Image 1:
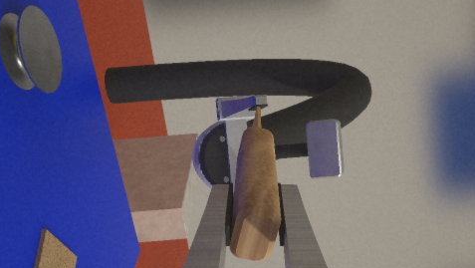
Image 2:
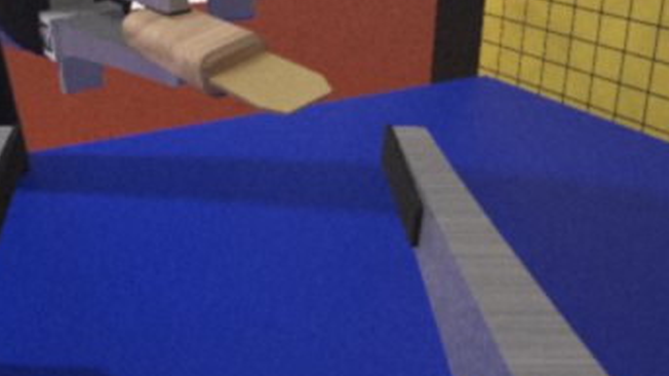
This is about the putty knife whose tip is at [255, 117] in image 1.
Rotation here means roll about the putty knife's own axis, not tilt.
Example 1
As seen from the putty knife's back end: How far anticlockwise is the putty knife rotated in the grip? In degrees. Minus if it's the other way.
-13

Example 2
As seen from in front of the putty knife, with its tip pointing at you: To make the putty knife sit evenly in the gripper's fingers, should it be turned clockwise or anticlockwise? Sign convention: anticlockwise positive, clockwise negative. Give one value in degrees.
-13

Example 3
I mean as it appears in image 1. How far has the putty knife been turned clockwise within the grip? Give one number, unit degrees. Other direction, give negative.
13
